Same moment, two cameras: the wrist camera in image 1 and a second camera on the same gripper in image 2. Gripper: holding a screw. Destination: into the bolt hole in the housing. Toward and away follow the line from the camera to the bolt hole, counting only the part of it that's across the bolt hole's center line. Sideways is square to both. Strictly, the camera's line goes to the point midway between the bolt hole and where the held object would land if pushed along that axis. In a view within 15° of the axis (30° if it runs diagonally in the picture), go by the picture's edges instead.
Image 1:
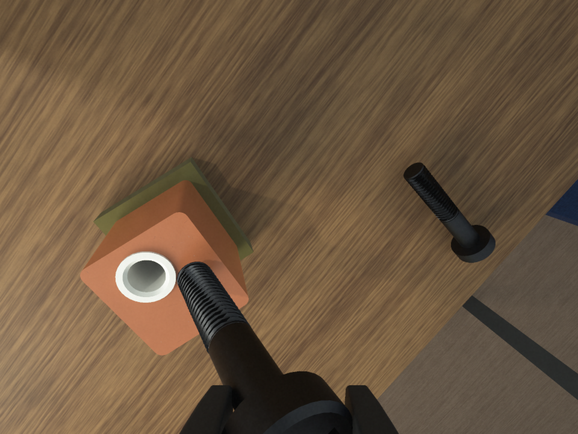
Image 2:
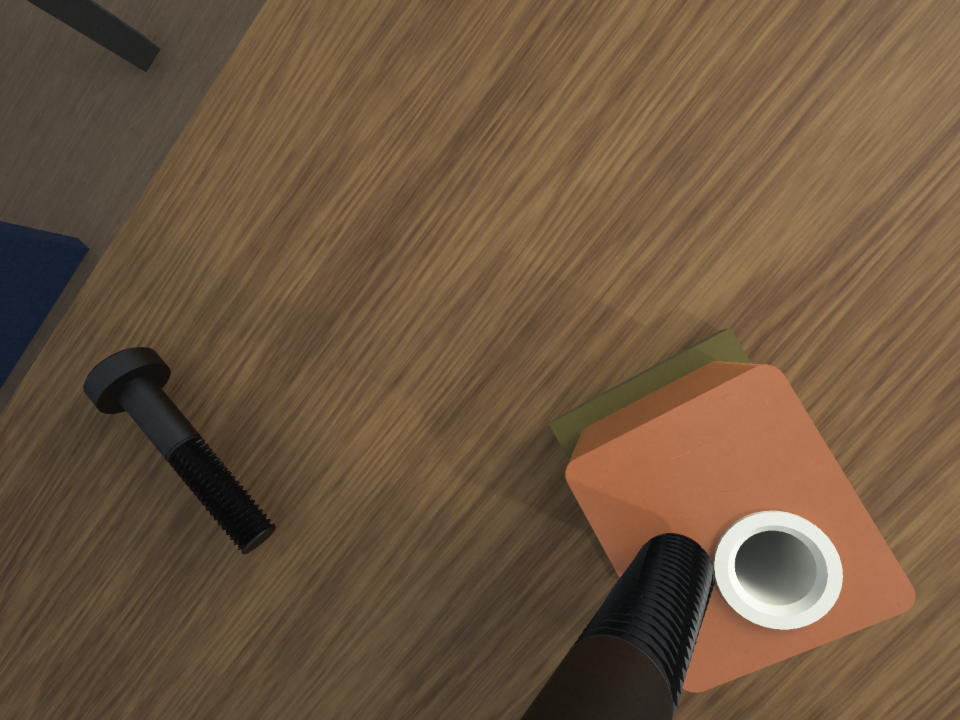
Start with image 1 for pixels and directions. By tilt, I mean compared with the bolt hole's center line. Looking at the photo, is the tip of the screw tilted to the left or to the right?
To the left.

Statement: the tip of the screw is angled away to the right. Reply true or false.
false

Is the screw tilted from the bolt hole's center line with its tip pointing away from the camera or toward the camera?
Away

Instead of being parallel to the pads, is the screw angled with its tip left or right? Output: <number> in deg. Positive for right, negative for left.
-28
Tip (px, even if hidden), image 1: (194, 277)
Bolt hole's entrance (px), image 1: (146, 278)
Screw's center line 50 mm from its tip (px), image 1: (222, 326)
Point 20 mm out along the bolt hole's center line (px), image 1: (140, 297)
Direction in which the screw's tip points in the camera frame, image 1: [-0.48, -0.29, 0.83]
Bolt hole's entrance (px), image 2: (777, 570)
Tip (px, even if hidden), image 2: (676, 568)
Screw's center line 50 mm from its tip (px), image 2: (631, 658)
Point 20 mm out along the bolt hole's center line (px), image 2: (801, 603)
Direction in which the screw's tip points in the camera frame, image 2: [0.48, -0.02, 0.88]
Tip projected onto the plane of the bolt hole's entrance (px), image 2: (674, 561)
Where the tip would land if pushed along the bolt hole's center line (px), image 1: (194, 273)

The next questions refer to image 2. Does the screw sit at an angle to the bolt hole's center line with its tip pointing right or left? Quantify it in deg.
Right, 14°

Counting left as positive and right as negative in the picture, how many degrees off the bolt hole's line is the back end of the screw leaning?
14°
